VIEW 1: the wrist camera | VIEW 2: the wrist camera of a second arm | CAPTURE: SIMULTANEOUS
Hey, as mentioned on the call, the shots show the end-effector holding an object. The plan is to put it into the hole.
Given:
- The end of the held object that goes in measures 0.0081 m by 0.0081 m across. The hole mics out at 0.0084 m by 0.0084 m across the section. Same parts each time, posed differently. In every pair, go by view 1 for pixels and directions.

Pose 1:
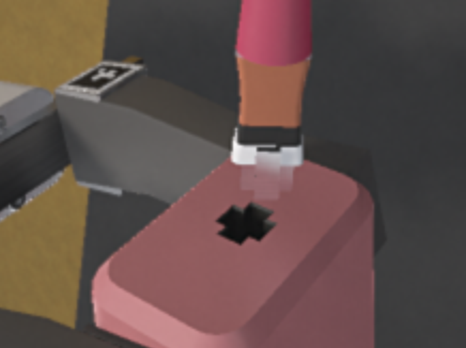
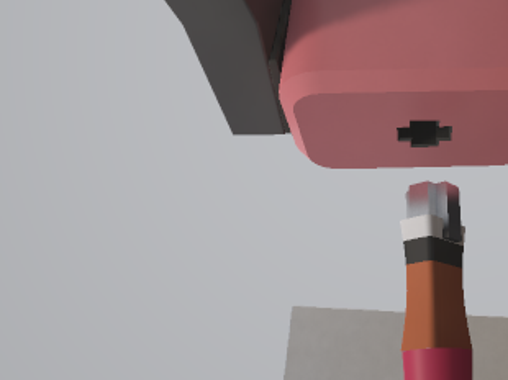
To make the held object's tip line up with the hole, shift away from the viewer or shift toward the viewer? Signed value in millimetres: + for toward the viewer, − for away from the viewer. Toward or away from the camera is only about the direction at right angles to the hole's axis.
-1.5
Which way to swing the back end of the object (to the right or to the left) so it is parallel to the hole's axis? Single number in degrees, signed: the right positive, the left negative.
-5
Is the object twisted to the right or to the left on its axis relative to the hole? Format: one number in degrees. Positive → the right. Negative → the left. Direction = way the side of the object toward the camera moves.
+35
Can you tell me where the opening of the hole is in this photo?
(246, 222)
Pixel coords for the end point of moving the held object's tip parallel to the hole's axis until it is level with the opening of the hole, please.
(268, 226)

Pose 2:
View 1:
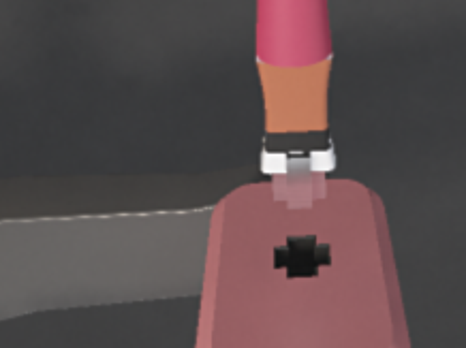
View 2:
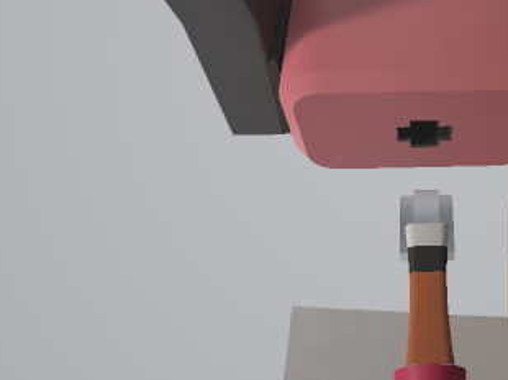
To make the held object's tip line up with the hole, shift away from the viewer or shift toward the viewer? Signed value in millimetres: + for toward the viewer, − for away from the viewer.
0.0
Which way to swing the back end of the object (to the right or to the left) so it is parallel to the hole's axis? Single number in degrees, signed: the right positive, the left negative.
0
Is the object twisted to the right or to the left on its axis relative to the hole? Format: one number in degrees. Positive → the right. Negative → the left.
0
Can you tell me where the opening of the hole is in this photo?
(301, 255)
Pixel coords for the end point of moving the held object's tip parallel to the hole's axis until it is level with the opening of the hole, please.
(301, 255)

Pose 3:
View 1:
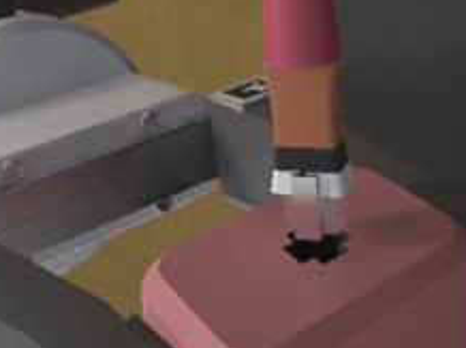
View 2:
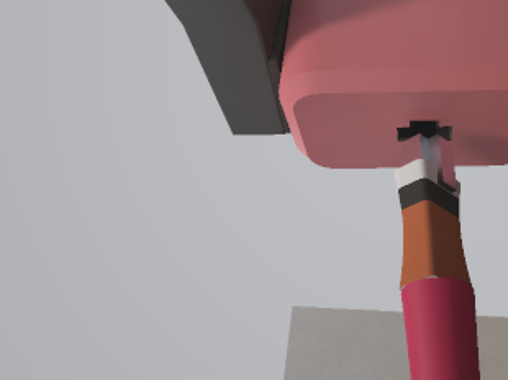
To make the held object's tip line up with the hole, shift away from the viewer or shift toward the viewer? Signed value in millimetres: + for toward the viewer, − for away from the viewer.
0.0
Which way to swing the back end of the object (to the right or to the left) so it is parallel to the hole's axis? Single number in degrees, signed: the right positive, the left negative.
+1
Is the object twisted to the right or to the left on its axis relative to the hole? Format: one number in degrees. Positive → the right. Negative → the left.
+36
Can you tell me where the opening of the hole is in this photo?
(317, 242)
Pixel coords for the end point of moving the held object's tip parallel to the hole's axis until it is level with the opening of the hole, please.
(317, 242)
